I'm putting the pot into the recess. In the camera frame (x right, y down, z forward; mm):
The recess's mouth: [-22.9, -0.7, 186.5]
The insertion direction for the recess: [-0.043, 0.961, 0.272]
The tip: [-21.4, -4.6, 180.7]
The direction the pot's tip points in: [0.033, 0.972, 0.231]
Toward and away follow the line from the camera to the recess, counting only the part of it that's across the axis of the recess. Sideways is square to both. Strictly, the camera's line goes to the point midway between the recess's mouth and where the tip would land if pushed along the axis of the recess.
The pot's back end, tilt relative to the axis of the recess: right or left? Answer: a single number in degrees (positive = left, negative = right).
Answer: 4
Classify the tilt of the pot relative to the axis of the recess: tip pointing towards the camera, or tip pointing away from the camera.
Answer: towards
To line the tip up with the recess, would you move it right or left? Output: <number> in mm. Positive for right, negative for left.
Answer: -1
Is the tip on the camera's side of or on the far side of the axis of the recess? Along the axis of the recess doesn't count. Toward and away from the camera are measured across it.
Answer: camera's side
